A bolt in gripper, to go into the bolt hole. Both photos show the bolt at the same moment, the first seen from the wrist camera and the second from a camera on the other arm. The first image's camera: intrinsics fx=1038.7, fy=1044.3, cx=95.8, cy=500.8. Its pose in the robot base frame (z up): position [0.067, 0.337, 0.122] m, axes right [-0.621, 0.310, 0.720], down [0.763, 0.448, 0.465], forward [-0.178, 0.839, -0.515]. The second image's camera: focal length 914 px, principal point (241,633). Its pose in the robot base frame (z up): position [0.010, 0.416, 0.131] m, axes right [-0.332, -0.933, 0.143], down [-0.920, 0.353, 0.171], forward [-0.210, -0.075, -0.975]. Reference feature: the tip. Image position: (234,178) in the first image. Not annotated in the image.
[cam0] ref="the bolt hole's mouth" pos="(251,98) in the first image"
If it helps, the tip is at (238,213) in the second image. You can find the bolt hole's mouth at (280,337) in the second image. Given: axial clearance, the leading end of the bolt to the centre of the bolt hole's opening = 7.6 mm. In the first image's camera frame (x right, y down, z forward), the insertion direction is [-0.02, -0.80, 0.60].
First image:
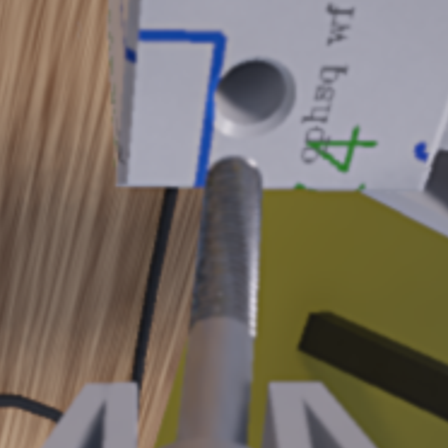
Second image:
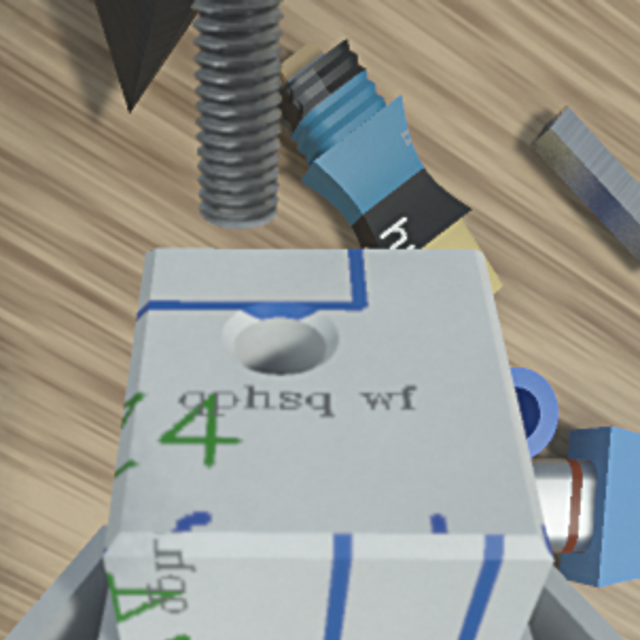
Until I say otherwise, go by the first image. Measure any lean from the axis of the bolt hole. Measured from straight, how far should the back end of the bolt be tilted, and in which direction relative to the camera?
3°, away from the camera
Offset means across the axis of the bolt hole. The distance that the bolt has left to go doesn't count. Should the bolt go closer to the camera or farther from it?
Closer
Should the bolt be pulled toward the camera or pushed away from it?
pulled
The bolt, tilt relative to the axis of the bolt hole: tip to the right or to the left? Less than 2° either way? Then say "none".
Right
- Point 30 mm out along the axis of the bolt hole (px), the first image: (299,342)
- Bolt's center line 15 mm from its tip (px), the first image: (224,296)
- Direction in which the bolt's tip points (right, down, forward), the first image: [0.13, -0.79, 0.60]
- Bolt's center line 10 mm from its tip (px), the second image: (237,23)
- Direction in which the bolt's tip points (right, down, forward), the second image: [0.00, 0.69, 0.72]
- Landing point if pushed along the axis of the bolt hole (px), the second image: (240,319)
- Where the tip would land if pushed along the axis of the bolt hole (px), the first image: (225,125)
